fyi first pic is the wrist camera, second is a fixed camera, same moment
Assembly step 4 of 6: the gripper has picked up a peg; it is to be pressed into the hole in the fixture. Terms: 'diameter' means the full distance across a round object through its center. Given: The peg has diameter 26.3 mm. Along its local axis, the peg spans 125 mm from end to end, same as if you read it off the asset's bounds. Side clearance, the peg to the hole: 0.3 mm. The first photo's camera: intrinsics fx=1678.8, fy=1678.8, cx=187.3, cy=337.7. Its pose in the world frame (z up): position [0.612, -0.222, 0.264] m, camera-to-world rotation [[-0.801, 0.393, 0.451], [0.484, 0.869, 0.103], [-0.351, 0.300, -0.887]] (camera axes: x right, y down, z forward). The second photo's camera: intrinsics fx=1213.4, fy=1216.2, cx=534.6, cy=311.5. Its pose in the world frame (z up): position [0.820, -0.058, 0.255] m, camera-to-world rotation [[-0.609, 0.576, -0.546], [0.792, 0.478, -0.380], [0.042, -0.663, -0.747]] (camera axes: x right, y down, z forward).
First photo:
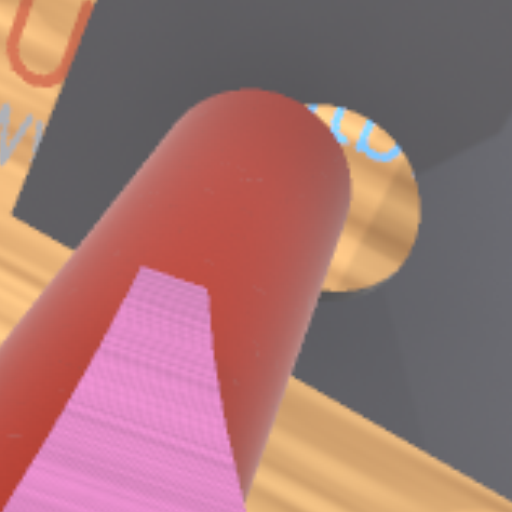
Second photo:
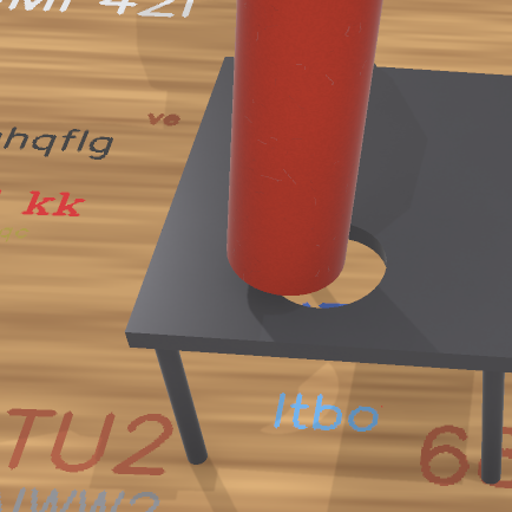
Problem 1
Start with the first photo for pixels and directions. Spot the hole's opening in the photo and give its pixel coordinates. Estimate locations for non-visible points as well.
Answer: (320, 205)

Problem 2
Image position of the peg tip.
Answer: (254, 182)

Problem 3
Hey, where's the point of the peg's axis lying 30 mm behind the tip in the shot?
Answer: (214, 256)

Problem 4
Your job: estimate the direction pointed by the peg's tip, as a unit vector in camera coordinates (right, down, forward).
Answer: [0.19, -0.37, 0.91]

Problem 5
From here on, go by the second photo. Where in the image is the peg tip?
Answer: (286, 258)

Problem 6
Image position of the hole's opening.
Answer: (327, 263)

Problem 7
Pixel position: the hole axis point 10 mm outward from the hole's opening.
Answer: (323, 232)

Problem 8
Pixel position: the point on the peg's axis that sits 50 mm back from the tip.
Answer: (302, 83)

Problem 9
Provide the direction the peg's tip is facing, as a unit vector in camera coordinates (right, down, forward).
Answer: [-0.21, 0.65, 0.73]

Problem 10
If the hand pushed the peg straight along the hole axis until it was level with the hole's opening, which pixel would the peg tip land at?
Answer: (287, 264)

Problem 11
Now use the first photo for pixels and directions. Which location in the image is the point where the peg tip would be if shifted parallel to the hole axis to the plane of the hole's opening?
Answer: (259, 179)

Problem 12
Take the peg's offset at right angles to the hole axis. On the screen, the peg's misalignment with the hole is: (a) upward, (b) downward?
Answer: (a) upward

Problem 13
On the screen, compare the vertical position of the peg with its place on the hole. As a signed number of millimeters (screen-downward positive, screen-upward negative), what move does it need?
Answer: +2.8 mm

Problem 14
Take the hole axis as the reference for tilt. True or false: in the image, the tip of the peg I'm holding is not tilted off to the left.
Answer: False

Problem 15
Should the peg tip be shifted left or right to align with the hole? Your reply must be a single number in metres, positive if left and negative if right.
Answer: -0.0086

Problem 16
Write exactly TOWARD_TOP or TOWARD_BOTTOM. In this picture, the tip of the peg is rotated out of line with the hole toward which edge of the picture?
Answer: TOWARD_TOP

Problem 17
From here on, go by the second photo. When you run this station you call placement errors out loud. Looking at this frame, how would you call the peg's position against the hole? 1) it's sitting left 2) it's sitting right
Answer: 1

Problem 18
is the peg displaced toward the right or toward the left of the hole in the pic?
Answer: toward the left
